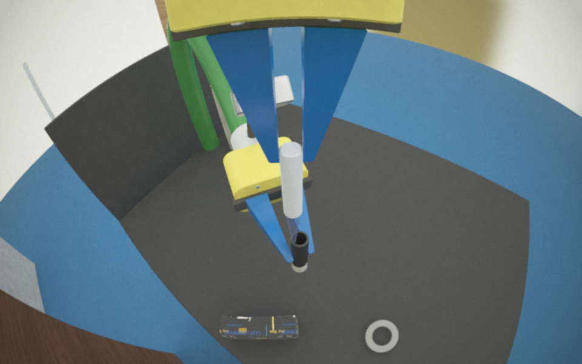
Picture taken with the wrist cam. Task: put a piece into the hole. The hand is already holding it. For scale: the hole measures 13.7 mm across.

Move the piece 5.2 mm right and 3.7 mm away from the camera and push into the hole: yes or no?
Yes. It's already straight, so go ahead.

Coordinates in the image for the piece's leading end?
(294, 242)

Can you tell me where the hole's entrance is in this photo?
(299, 238)

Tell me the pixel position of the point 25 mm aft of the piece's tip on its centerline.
(293, 227)

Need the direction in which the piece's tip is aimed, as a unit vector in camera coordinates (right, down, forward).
[0.03, 0.68, 0.73]

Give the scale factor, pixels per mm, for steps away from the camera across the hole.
0.9

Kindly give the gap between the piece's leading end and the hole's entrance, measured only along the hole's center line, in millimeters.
0.1

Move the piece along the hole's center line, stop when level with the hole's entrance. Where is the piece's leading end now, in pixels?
(294, 242)

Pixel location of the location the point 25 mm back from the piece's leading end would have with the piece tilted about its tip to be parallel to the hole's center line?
(293, 227)
